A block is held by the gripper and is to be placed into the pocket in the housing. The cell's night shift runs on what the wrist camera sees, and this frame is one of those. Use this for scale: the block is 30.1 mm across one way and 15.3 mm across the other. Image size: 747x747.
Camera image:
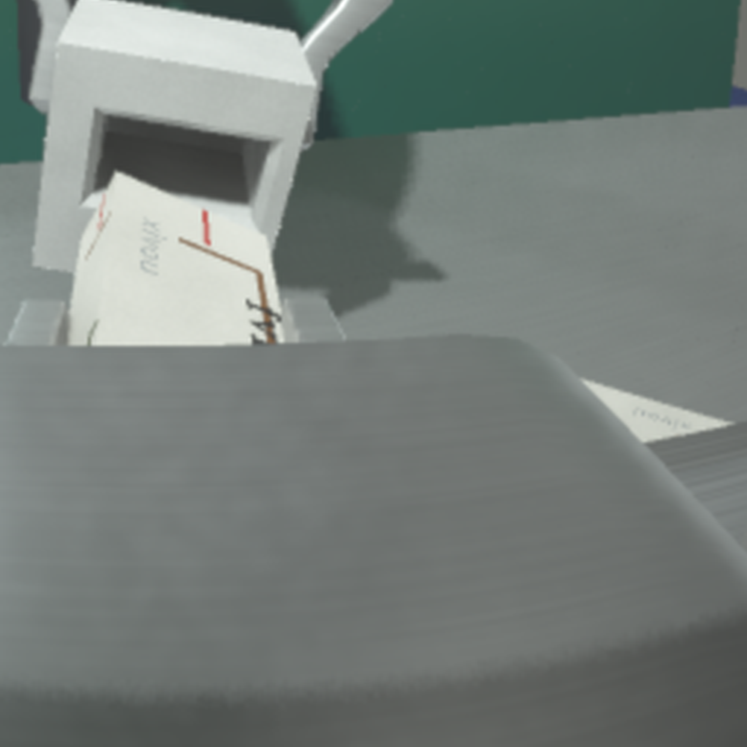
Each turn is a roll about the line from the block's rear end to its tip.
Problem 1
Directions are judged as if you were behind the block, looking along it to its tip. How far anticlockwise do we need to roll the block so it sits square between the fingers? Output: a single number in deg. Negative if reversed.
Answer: +27.1
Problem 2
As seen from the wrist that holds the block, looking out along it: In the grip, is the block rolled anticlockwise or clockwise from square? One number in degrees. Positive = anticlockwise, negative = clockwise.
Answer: -27.1
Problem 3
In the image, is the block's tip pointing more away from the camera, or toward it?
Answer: Away
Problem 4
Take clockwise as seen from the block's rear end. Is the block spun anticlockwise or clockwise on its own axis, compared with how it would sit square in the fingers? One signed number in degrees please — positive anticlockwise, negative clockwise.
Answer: -27.1
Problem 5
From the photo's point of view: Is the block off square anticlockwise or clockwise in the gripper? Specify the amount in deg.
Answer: Clockwise, 27.1°
